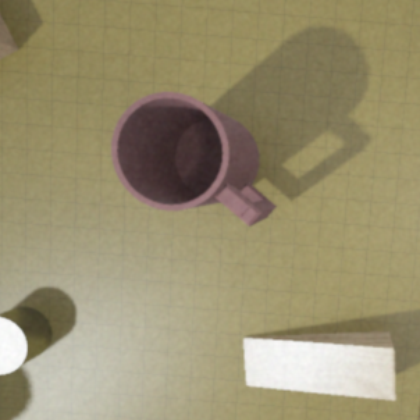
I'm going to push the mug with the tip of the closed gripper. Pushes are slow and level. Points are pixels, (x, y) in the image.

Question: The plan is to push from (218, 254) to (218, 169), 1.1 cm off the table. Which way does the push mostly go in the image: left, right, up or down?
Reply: up

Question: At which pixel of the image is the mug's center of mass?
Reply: (206, 162)

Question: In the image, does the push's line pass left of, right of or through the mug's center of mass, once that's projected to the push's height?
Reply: Through it

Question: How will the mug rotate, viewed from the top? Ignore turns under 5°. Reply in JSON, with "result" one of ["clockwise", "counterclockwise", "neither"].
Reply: {"result": "neither"}
